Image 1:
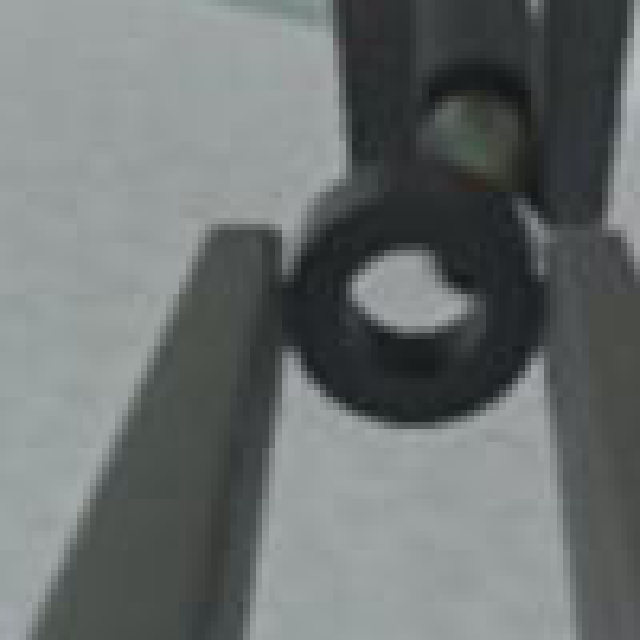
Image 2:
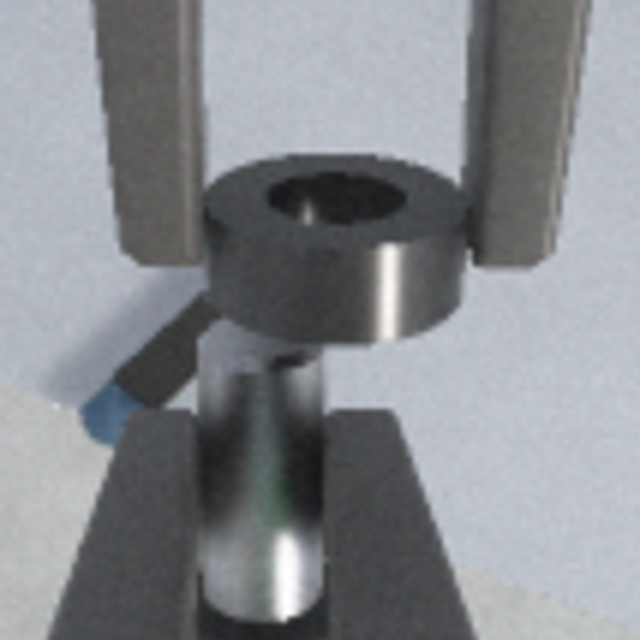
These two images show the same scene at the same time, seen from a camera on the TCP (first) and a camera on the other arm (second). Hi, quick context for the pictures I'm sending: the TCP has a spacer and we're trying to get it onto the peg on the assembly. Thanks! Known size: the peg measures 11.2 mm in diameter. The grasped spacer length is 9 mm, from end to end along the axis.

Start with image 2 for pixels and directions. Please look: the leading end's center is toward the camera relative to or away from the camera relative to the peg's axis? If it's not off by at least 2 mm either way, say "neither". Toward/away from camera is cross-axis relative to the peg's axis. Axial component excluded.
neither
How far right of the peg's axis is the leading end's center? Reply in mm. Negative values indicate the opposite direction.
+6.2
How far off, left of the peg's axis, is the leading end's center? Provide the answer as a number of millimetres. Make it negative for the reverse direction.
-6.2
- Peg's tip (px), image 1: [483, 253]
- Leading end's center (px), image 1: [414, 271]
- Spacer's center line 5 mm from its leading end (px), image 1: [414, 296]
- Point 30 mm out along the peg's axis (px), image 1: [495, 420]
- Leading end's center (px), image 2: [334, 291]
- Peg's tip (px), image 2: [261, 333]
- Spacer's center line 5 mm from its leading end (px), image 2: [335, 237]
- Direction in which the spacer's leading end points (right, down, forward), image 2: [0.00, 0.89, 0.47]
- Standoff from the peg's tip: 4.2 mm
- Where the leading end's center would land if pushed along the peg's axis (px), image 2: [333, 334]
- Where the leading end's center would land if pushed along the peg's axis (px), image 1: [414, 251]
